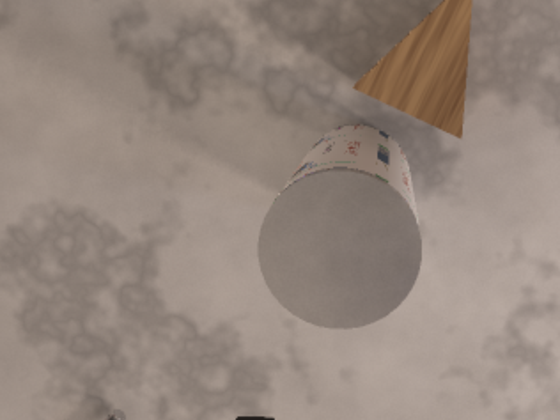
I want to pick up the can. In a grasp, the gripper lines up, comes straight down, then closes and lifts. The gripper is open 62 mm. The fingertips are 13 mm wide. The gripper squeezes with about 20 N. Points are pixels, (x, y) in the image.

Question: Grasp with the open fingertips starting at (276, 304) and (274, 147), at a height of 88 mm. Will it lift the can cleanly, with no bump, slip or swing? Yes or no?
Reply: No
